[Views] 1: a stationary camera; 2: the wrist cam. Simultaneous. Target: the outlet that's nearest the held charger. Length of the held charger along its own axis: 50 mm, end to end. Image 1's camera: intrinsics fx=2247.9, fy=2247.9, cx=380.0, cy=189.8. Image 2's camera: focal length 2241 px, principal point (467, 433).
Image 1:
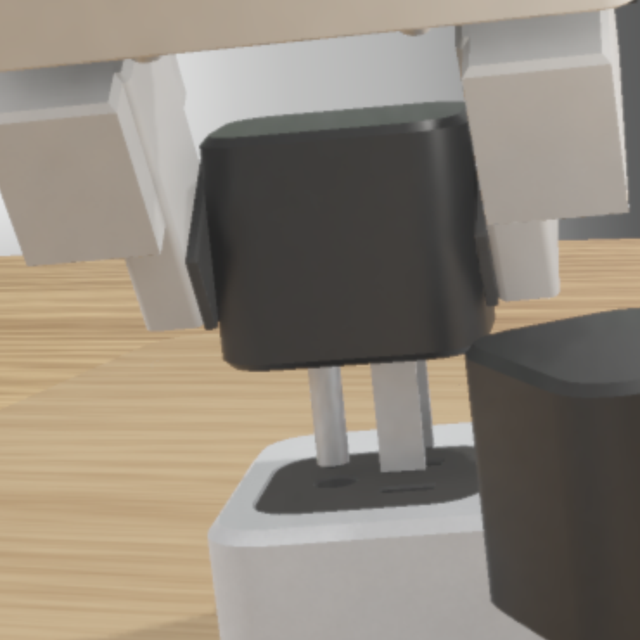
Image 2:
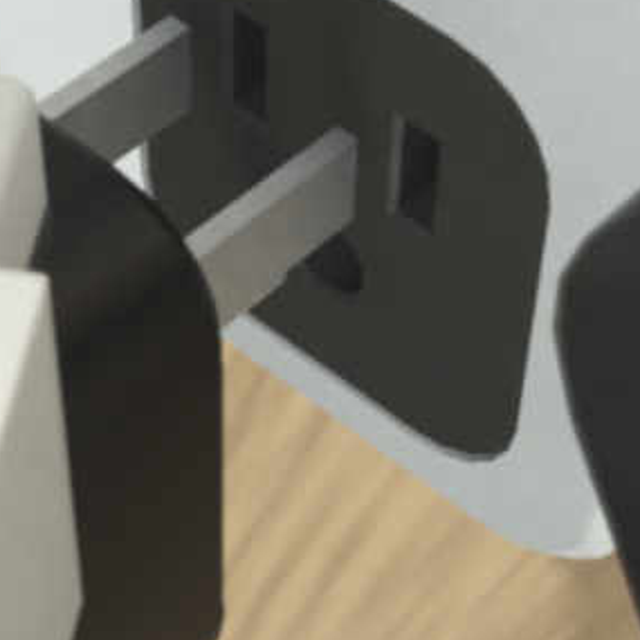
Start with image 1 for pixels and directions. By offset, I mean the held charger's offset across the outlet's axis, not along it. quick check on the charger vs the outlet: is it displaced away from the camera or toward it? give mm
away from the camera, 3.4 mm
